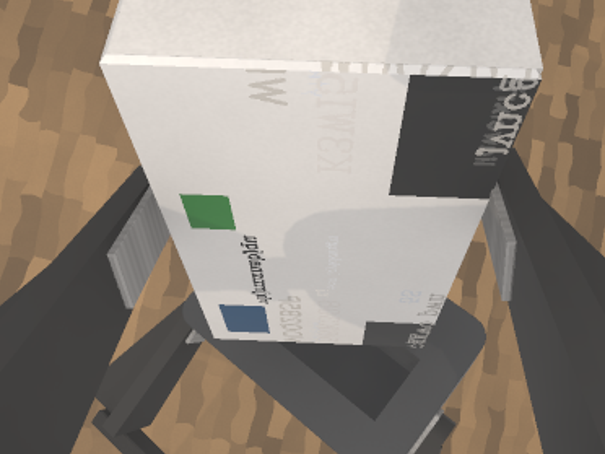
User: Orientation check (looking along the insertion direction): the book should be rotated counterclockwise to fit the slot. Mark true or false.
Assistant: False
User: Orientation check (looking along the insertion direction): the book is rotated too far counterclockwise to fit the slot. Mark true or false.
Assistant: True
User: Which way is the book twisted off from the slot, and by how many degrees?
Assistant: Counterclockwise, 37°
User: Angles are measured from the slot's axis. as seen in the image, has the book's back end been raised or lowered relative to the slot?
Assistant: it's been raised.
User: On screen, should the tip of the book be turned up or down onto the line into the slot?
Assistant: up
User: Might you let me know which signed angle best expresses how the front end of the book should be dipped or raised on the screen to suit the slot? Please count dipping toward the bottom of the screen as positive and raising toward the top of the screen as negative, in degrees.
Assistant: -9°
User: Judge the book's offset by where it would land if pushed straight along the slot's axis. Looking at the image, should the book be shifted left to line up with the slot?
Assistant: Yes
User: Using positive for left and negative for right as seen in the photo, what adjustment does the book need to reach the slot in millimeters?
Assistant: +3.2 mm
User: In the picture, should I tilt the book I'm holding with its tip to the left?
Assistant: No
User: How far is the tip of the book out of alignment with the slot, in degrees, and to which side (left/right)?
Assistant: 7 degrees, left
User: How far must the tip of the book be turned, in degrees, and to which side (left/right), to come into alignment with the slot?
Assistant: 7 degrees, right
